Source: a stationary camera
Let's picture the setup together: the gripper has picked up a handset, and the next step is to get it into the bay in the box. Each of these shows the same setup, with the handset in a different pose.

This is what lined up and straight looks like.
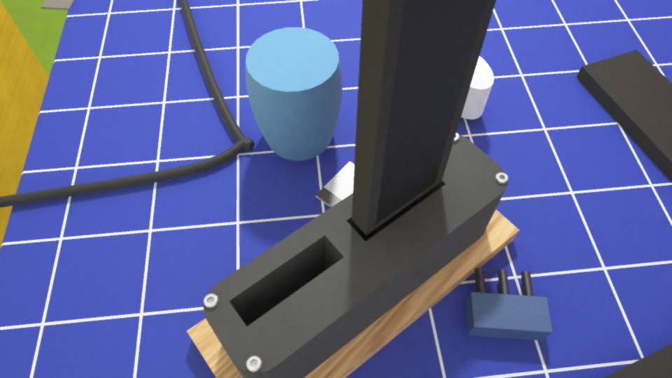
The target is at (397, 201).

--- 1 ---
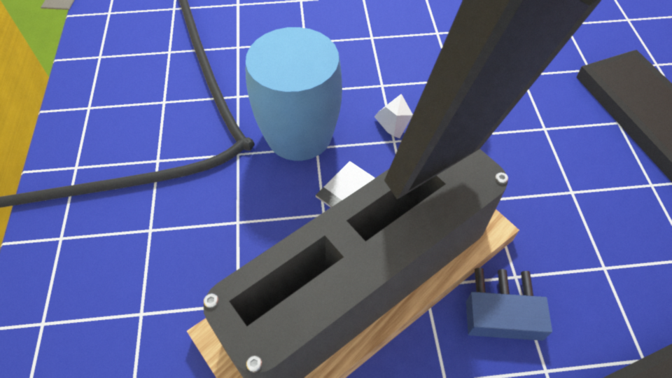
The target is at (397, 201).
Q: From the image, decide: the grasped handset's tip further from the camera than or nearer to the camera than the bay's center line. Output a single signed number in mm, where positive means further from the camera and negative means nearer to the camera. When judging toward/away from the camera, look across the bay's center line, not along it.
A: 14
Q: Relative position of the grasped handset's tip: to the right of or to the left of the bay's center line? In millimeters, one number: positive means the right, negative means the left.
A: 12
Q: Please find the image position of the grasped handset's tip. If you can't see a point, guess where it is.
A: (432, 165)
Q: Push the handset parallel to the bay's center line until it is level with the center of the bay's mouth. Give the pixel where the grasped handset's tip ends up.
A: (427, 182)

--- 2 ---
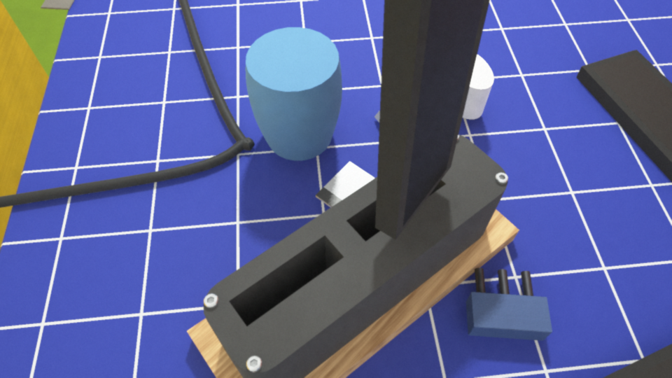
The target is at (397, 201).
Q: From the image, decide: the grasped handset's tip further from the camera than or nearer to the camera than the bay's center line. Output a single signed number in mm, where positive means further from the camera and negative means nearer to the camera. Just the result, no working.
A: -2
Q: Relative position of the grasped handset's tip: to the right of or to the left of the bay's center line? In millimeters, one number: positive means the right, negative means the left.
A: 7
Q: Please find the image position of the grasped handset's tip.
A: (414, 198)
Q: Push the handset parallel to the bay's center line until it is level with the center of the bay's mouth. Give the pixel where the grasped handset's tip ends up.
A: (411, 209)

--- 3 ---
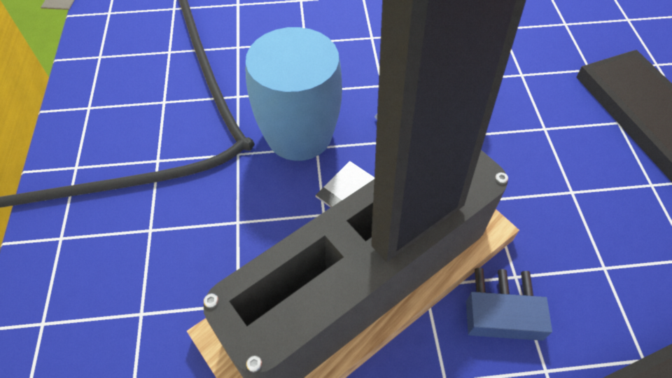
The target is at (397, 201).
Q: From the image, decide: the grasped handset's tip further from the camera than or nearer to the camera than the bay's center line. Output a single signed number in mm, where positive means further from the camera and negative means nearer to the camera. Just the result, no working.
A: -11
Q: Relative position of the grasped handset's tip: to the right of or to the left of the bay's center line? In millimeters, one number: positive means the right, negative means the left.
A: 12
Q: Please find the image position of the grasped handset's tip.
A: (418, 227)
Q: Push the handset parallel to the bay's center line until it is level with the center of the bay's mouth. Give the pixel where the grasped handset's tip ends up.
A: (418, 228)

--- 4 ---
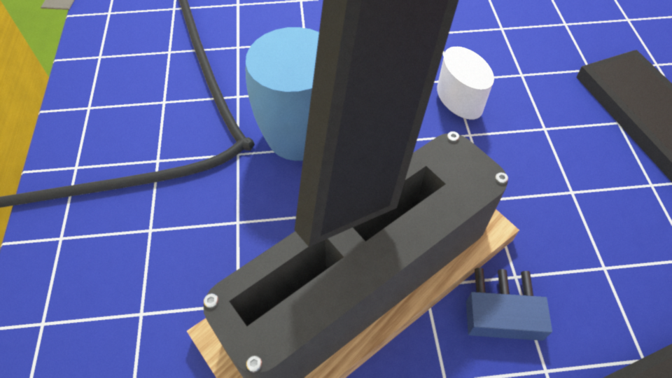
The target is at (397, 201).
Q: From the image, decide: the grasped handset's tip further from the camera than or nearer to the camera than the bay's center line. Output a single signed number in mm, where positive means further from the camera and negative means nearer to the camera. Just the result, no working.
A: -22
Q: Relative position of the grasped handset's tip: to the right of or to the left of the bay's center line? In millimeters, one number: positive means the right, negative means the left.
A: -20
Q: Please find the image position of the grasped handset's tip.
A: (347, 221)
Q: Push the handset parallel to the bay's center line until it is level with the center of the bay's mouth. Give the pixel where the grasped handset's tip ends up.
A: (346, 238)

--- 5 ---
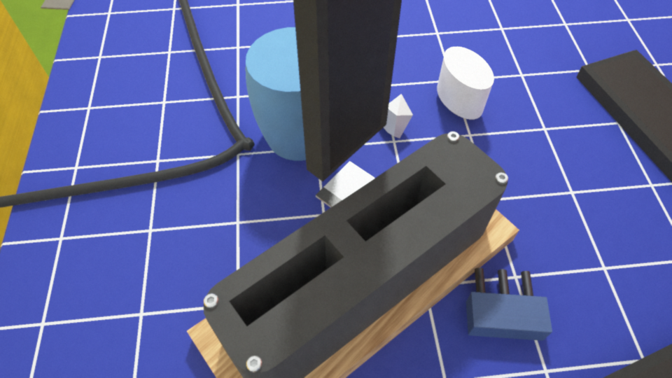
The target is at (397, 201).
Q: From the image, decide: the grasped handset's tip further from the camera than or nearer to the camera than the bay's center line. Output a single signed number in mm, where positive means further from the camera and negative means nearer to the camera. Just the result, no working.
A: 24
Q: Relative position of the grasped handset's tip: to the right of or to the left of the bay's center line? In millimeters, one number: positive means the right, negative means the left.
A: -25
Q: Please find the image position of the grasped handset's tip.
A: (347, 148)
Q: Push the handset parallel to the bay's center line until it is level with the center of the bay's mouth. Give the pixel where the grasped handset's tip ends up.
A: (347, 155)

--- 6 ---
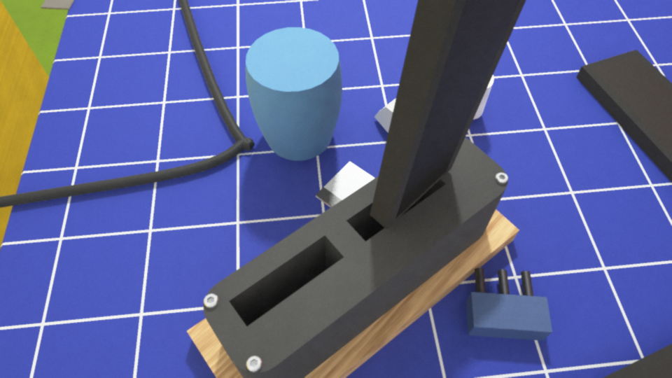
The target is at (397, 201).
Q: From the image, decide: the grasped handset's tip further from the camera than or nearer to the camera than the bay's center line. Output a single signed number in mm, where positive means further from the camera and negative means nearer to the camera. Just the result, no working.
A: 6
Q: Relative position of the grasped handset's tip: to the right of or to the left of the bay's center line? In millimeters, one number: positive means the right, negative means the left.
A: 5
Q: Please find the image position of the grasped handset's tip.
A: (411, 192)
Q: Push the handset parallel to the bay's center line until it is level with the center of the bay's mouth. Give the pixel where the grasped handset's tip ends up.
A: (411, 193)

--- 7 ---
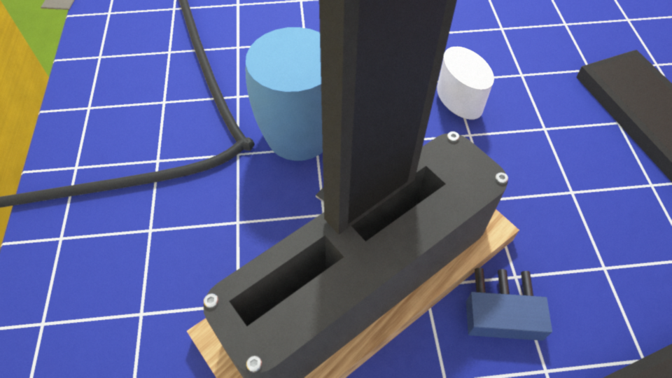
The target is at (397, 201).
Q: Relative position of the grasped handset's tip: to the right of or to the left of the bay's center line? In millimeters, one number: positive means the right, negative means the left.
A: -12
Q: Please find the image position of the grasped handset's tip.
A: (370, 200)
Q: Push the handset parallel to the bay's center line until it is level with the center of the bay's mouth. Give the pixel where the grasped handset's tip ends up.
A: (370, 201)
